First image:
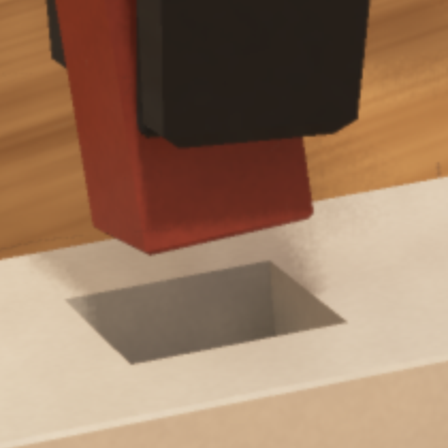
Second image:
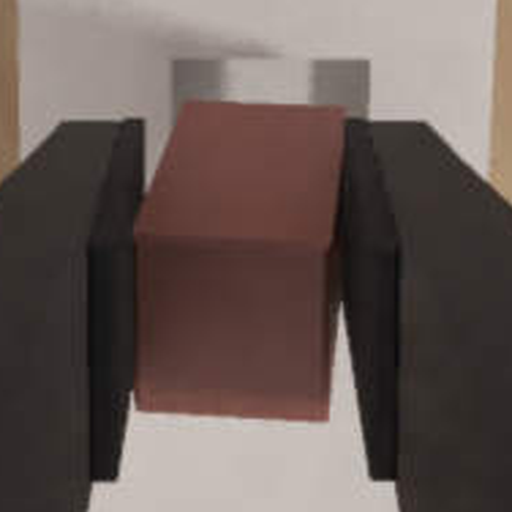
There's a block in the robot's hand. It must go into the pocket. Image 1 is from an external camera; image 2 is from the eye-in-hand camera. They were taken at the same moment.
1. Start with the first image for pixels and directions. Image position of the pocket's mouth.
(202, 310)
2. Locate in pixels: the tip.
(202, 225)
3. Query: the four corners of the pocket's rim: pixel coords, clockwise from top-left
(63, 299), (269, 260), (348, 322), (130, 365)
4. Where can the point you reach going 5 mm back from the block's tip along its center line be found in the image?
(193, 166)
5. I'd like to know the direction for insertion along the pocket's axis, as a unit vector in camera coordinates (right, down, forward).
[0.10, 0.90, 0.42]
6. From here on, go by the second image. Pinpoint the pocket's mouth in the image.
(269, 154)
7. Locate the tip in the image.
(265, 177)
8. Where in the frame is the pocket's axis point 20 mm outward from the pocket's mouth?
(274, 246)
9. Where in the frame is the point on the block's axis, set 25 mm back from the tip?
(232, 320)
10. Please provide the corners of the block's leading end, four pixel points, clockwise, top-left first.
(189, 102), (342, 109), (340, 250), (191, 243)
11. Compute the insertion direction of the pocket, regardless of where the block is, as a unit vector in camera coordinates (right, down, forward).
[-0.03, -0.21, 0.98]
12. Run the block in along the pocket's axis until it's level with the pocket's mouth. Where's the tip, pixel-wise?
(264, 147)
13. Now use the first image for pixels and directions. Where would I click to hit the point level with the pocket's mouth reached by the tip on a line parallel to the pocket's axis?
(208, 307)
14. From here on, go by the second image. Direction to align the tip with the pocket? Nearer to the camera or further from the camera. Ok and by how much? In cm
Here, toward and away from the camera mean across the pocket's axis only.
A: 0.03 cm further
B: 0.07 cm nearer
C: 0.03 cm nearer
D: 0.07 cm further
D
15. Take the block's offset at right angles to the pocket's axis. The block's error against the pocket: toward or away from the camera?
Toward
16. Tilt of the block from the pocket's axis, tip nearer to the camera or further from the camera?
nearer
